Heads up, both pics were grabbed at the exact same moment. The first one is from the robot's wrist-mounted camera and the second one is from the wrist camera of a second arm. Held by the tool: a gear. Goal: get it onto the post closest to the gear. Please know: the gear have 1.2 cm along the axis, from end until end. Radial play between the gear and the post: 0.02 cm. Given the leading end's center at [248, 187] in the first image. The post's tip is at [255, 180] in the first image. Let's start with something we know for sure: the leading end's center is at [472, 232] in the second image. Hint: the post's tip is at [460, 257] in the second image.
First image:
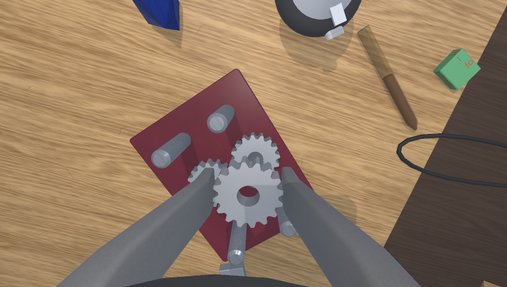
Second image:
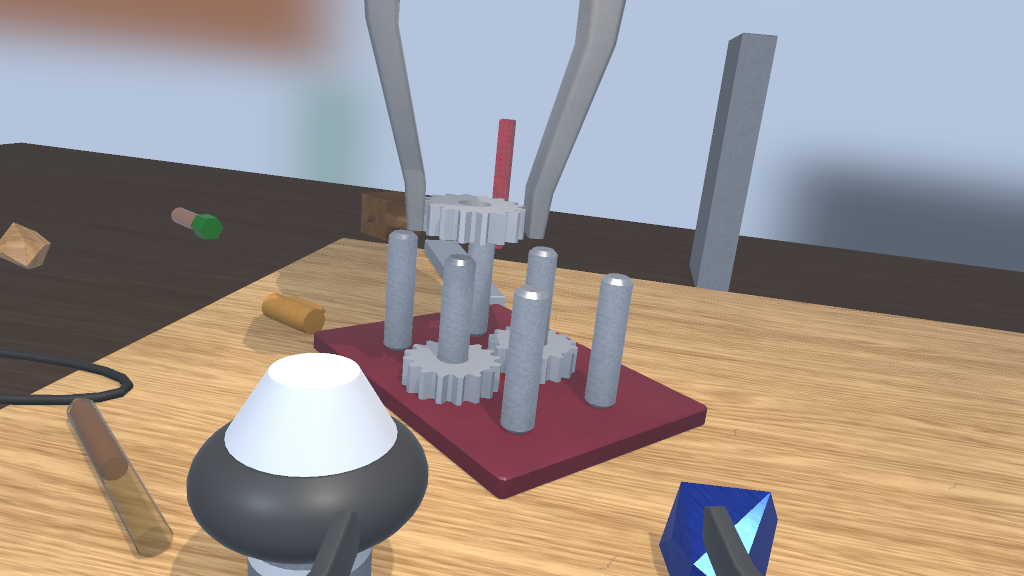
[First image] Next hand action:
Shift the gear 4 mm right. Then guide it straight on.
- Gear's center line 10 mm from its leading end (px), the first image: [248, 194]
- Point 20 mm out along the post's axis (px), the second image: [464, 209]
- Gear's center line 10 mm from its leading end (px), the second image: [474, 208]
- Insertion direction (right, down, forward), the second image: [-0.10, 0.95, 0.29]
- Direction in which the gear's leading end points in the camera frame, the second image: [-0.10, 0.95, 0.29]
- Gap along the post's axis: 11 mm
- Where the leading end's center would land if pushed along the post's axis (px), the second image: [470, 257]
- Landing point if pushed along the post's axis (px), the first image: [249, 180]
